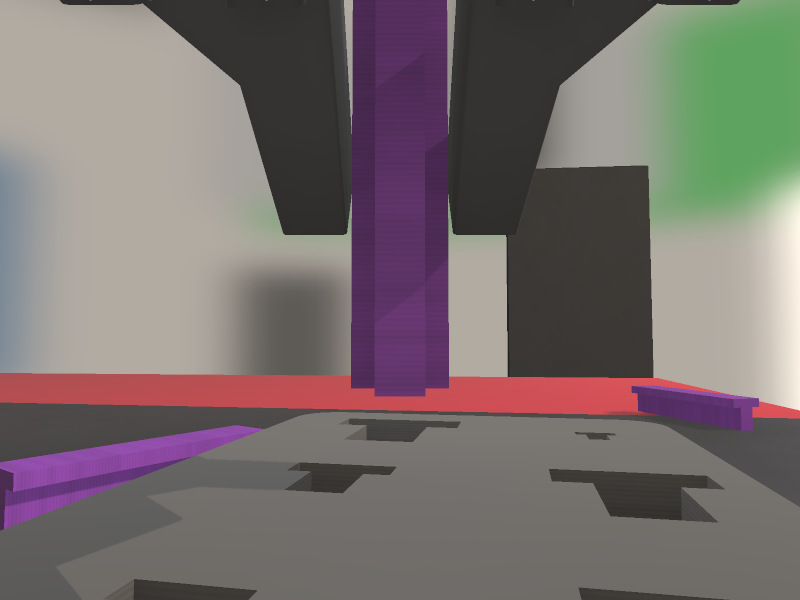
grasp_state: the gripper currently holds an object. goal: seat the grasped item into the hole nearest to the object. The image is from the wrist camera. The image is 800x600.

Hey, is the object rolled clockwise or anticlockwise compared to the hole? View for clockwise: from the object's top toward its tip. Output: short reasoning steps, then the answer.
Across its tip, its midline runs from [348, 390] to [451, 390]
Matched to the hole, that would run from [350, 389] to [450, 391]
So it's rolled about 11° anticlockwise
Final answer: Anticlockwise
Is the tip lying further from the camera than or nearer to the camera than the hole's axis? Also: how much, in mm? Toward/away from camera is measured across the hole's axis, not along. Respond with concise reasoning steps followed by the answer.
Tip at [399, 390], hole at [331, 476]
Gap along the axis ≈ 11.0 mm
Pushed straight in, it lands at [399, 480]
Its miss has a component of 4.5 px nearer to the camera
Scale that way ≈ 2.0 px/mm
Offset = 4.5 / 2.0 = 2.2 mm
Final answer: Nearer, 2.2 mm
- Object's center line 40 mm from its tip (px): [399, 78]
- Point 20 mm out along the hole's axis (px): [332, 319]
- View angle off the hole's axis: 76°
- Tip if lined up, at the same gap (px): [332, 389]
